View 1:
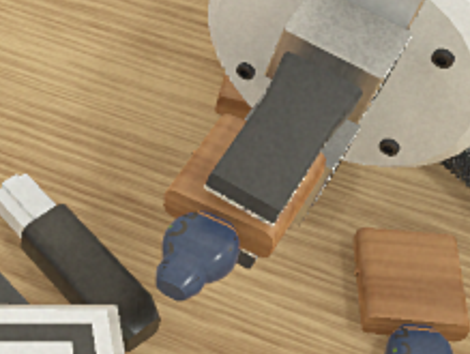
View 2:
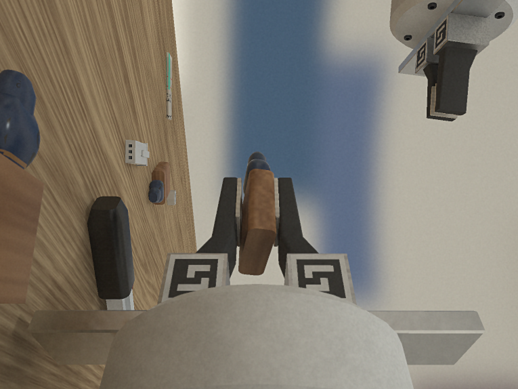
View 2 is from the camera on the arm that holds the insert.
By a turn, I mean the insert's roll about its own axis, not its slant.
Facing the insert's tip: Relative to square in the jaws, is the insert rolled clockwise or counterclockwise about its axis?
Counterclockwise
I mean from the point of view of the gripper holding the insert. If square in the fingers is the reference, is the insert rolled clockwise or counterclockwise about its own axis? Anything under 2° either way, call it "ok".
Clockwise
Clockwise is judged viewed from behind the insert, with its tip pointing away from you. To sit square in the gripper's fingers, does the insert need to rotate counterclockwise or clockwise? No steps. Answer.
Counterclockwise
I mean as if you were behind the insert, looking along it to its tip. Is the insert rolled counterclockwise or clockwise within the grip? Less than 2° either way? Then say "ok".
Clockwise
